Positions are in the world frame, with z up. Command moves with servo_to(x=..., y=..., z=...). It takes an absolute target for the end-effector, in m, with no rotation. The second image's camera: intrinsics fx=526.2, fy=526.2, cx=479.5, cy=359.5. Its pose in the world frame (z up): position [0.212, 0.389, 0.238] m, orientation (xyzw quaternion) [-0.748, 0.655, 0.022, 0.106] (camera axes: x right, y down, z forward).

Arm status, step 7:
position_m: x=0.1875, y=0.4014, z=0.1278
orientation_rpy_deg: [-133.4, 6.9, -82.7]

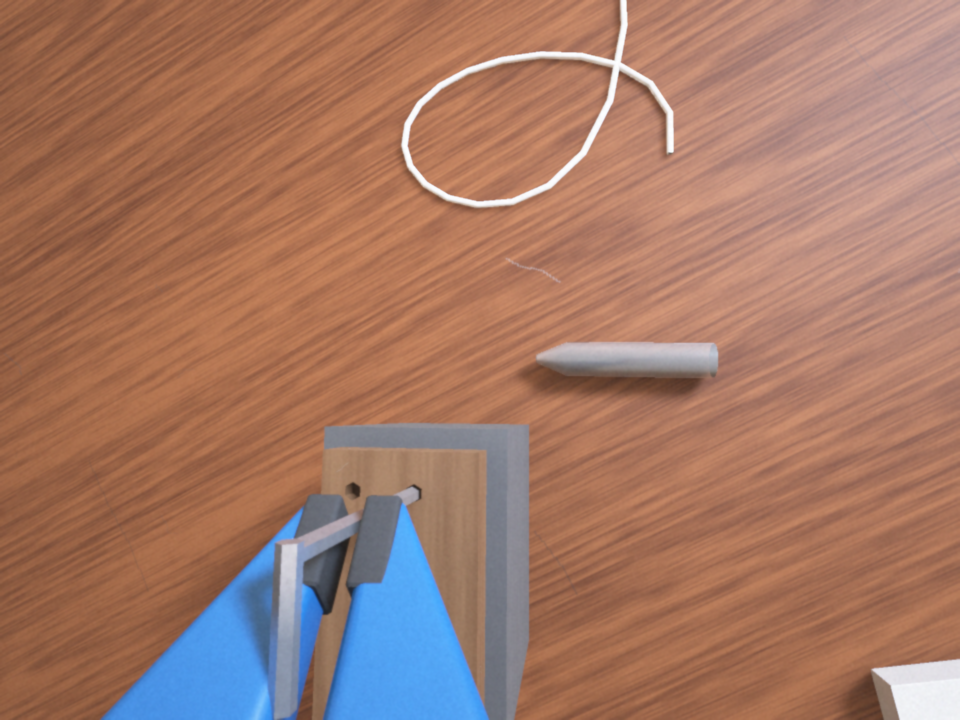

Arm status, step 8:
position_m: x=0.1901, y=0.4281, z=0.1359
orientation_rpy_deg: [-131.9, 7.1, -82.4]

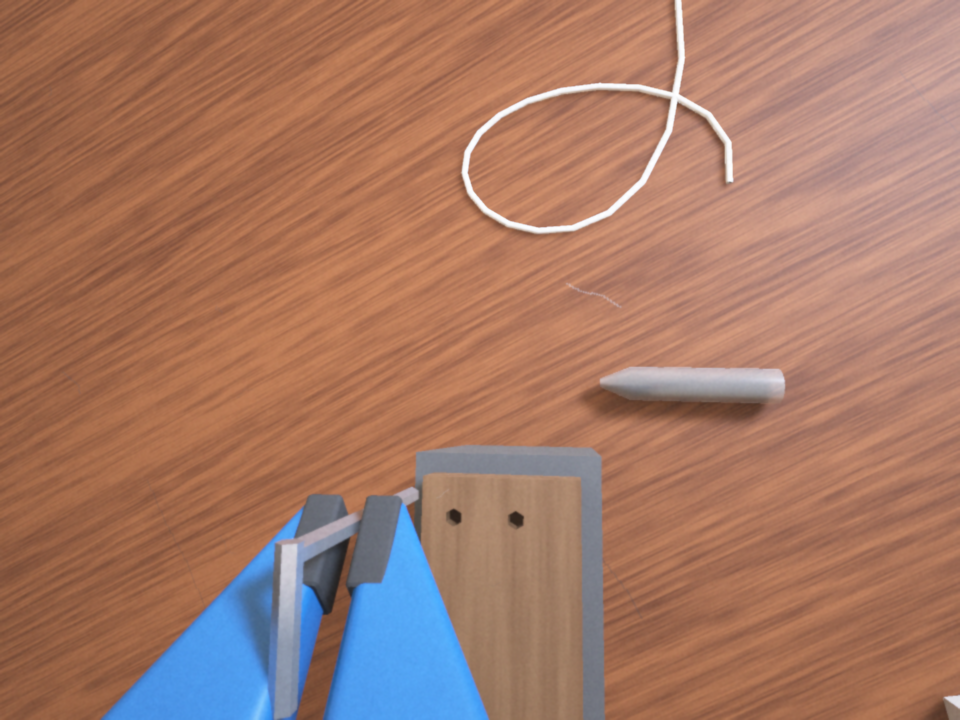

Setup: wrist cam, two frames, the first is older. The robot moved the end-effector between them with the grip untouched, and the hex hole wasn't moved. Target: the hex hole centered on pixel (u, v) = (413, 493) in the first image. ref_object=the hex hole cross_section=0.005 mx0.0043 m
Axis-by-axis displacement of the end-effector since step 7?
x=0.0026, y=0.0267, z=0.0081

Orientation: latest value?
[-131.9, 7.1, -82.4]
